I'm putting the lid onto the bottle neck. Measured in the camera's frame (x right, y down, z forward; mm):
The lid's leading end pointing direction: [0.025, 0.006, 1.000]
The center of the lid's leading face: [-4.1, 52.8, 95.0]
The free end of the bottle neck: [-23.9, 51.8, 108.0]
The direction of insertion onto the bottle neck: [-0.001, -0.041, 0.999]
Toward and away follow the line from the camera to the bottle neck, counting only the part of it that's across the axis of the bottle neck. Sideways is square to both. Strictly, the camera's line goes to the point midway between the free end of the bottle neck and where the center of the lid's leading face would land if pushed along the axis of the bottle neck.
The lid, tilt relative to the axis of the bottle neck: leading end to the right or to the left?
right
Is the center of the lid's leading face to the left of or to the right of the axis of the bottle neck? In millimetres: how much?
19.3 mm right
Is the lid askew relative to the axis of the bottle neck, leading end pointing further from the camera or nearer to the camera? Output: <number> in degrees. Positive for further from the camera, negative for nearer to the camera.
2
